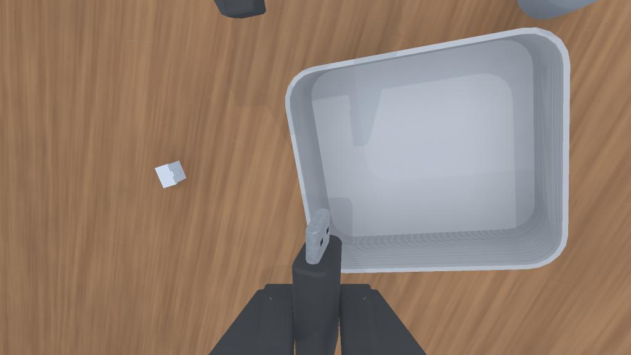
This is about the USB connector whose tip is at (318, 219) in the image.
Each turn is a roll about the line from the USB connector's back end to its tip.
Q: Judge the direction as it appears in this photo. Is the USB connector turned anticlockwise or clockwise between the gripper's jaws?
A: clockwise

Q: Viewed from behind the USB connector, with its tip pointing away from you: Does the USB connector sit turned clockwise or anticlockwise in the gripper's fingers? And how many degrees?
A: anticlockwise, 17.8 degrees
